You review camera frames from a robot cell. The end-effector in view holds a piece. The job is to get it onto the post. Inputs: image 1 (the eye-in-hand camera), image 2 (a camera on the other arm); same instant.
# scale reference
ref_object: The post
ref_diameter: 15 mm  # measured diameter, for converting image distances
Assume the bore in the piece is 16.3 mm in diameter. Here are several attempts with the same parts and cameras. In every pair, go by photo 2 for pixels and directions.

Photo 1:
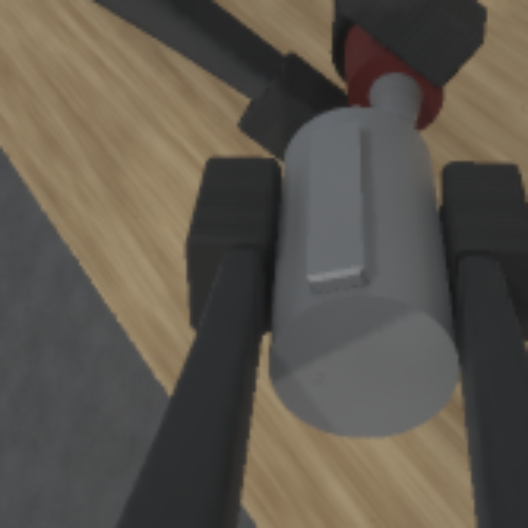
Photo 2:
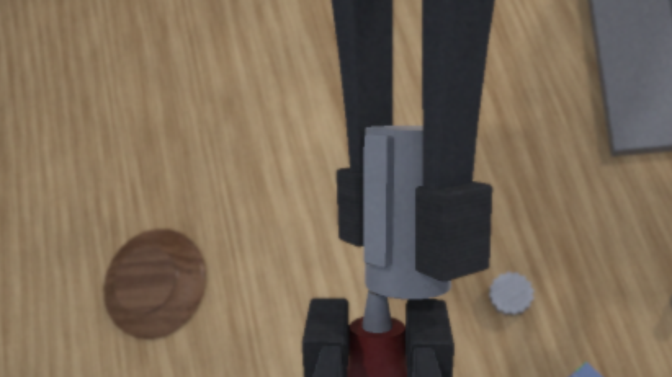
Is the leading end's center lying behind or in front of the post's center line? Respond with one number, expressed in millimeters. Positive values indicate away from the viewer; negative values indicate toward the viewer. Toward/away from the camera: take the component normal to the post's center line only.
-1.0

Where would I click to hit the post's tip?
[377, 291]

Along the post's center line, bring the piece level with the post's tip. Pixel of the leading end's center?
[407, 293]

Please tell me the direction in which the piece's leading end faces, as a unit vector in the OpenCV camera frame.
[0.01, 0.97, 0.23]

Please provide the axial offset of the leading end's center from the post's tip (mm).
2.1

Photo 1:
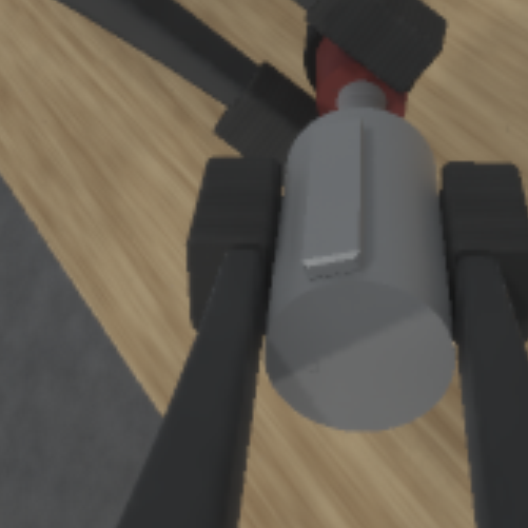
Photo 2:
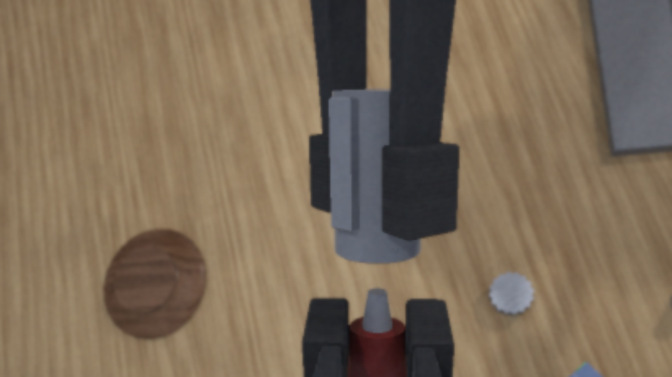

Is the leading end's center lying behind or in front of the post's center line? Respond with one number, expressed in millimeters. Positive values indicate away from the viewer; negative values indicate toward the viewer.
0.0

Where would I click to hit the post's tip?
[377, 291]

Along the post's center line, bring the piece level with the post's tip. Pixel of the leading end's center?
[377, 291]

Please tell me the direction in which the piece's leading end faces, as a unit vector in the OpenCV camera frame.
[0.02, 0.96, 0.26]

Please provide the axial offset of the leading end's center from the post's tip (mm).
10.2

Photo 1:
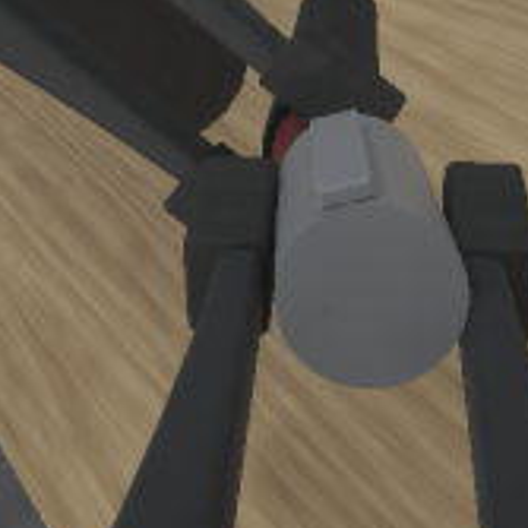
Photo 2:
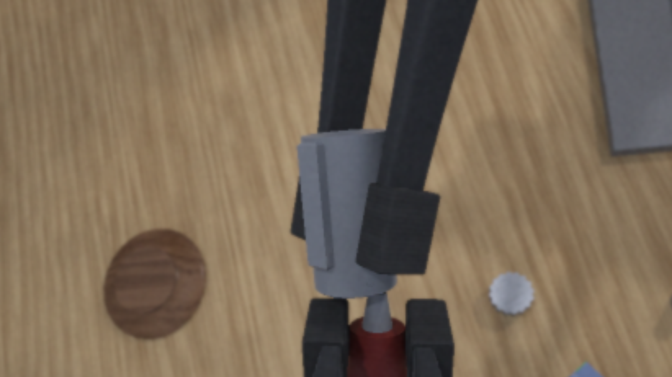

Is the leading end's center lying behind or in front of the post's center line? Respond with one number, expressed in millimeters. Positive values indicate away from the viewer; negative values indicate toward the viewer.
2.5

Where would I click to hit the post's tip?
[377, 291]

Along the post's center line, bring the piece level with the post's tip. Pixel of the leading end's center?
[355, 287]

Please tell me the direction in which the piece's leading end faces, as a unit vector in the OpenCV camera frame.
[0.08, 0.97, 0.23]

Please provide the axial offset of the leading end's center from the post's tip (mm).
0.9

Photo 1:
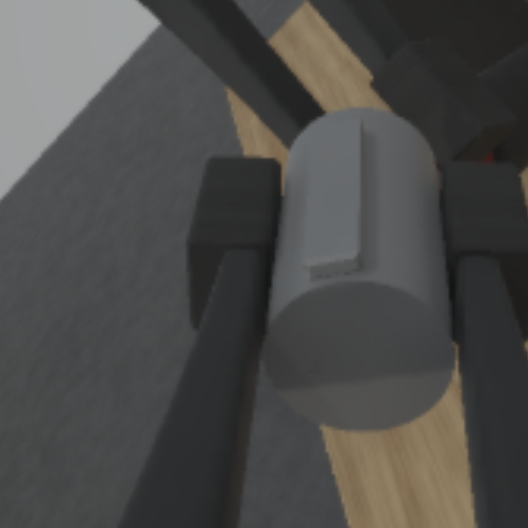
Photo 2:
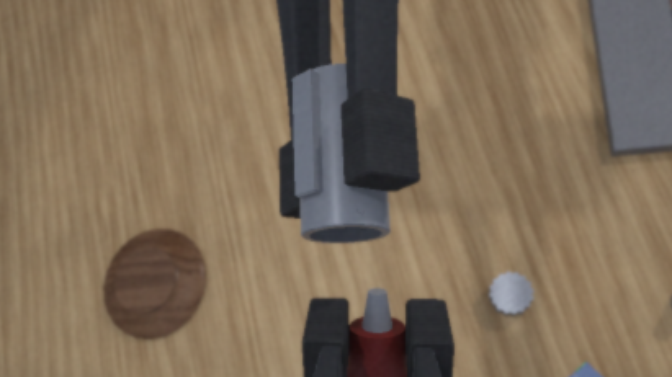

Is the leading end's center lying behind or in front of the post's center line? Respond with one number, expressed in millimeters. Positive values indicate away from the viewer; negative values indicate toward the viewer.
-5.0

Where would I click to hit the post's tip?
[377, 291]

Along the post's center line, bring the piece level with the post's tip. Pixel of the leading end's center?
[346, 299]

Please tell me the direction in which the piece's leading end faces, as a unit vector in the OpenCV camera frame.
[0.04, 0.98, -0.21]

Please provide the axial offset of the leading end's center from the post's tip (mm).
15.5
